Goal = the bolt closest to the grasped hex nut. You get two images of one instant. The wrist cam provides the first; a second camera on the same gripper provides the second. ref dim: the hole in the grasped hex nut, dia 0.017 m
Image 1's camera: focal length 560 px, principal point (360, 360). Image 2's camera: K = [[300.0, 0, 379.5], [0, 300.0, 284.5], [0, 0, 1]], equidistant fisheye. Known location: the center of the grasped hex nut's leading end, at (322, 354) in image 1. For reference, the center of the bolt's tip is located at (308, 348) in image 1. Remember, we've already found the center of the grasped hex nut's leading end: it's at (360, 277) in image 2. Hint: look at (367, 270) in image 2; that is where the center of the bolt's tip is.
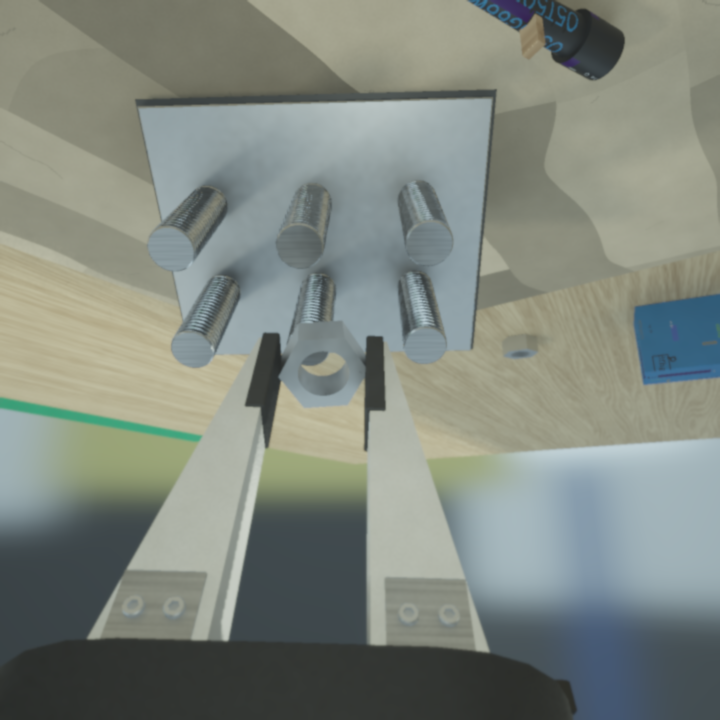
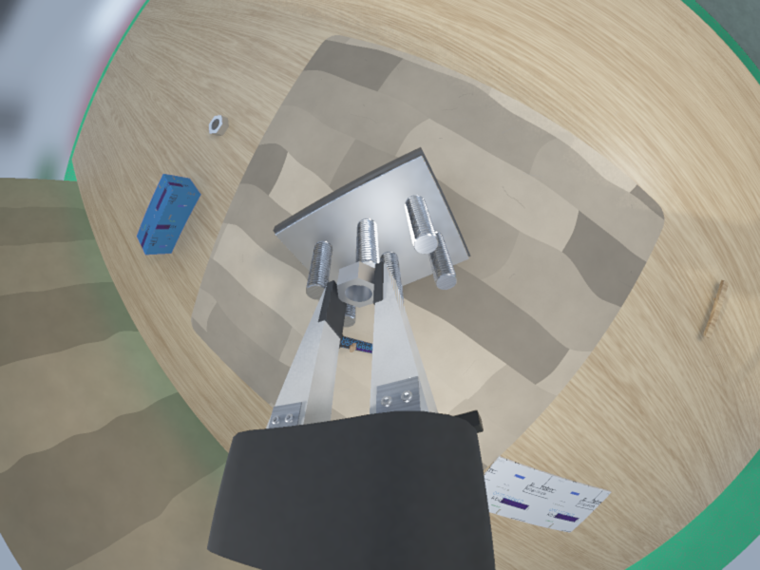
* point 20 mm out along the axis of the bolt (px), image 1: (302, 379)
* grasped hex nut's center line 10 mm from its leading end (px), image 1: (323, 368)
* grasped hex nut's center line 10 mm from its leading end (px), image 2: (358, 289)
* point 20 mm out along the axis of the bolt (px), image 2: (367, 292)
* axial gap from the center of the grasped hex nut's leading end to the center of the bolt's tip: 4.0 mm
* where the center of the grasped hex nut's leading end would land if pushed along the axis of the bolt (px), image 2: (360, 273)
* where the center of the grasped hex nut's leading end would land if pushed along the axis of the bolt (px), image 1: (323, 348)

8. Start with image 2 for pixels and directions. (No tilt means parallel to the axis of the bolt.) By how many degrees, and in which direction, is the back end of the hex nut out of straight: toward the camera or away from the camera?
5.1°, away from the camera

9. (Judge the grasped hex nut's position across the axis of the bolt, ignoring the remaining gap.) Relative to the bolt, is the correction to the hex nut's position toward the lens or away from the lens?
Toward the lens

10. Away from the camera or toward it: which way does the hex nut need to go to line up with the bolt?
toward

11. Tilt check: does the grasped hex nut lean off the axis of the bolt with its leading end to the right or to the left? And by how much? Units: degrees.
right, 3.3 deg

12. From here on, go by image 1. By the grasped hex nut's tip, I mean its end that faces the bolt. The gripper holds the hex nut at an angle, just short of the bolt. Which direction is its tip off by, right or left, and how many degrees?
Left, 4.8 degrees
